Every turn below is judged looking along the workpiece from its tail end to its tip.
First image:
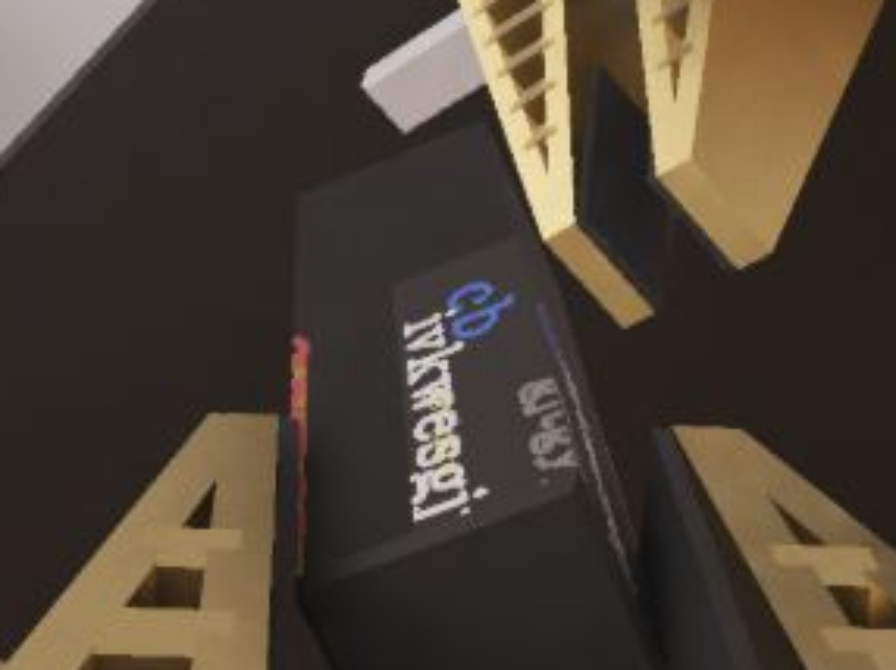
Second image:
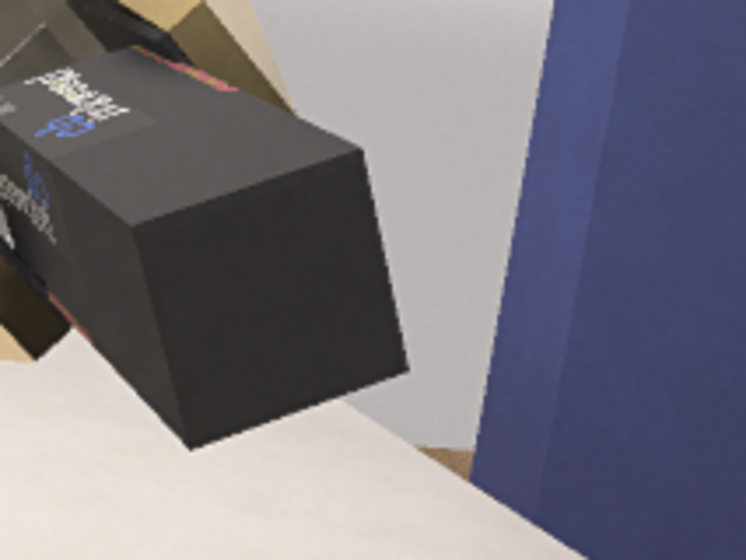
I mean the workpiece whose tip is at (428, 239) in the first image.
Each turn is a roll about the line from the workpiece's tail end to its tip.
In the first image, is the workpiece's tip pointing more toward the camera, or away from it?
Away
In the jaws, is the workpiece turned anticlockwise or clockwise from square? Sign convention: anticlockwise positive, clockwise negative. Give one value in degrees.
25
